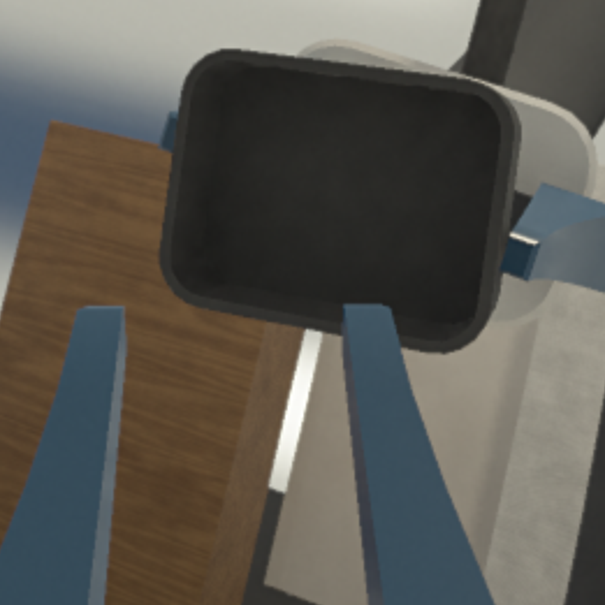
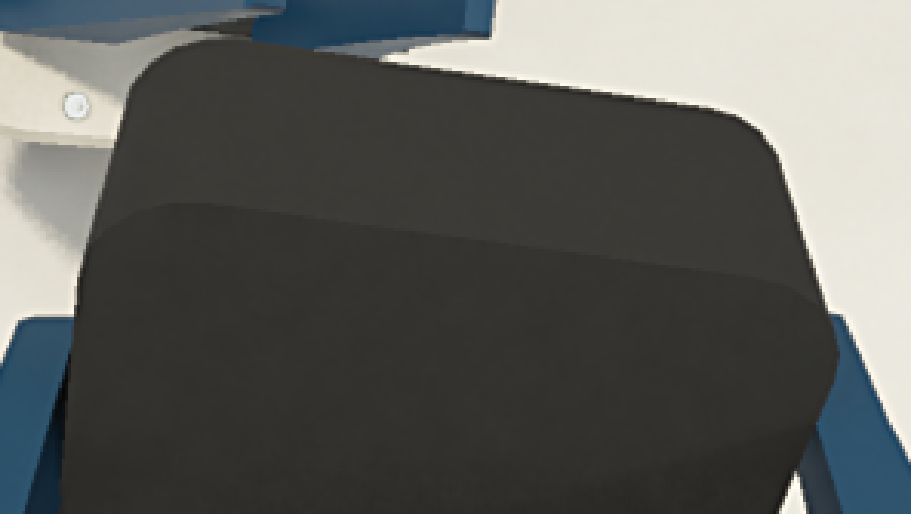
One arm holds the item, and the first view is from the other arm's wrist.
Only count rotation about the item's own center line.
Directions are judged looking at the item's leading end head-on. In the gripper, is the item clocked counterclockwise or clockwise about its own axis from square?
counterclockwise
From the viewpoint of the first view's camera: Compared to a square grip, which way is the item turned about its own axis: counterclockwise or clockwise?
counterclockwise
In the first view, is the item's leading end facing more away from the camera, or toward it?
toward
